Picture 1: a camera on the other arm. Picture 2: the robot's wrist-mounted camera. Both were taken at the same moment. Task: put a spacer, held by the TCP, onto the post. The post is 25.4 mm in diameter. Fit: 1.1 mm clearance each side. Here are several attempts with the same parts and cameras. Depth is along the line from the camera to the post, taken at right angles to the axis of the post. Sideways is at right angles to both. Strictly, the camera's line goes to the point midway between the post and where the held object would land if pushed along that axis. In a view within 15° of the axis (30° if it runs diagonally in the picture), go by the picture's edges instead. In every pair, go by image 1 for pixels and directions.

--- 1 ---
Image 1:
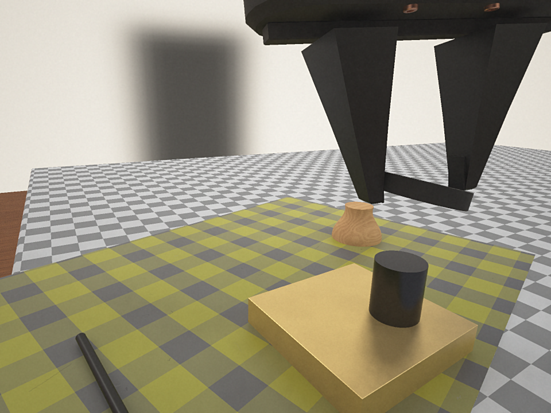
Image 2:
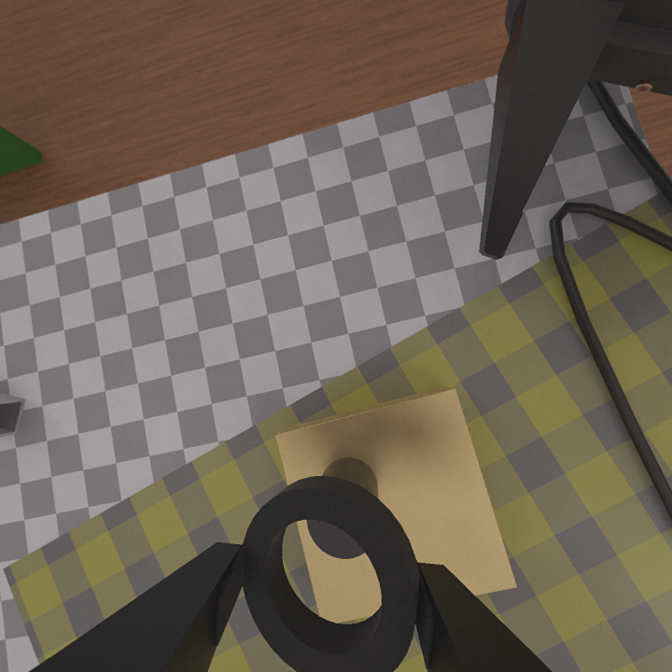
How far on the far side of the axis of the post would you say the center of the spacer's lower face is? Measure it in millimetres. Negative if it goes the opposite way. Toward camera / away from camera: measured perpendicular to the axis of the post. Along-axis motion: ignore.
-5.2

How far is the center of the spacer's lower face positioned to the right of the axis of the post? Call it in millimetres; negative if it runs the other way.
3.8

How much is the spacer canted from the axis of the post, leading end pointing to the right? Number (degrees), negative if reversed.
-9

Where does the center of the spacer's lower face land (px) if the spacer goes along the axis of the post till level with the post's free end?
(408, 266)

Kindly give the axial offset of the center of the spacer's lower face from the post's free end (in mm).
33.8 mm

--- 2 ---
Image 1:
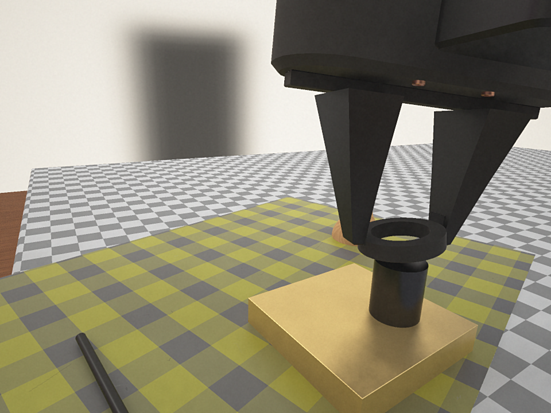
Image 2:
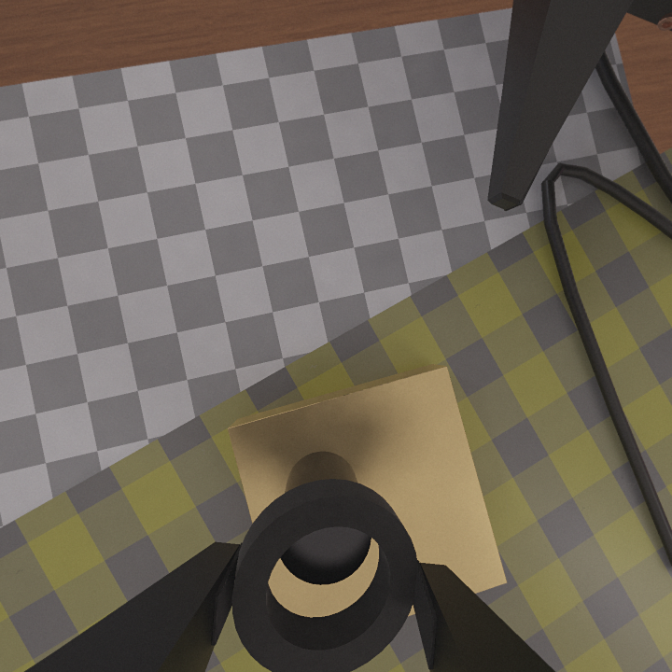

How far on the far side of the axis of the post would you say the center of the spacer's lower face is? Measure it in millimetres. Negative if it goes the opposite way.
1.5

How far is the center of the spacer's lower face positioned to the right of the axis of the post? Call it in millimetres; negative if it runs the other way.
-1.2

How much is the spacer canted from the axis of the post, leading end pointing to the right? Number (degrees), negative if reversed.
9

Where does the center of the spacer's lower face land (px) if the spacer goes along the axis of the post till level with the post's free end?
(398, 259)

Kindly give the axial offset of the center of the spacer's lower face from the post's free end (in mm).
7.3 mm
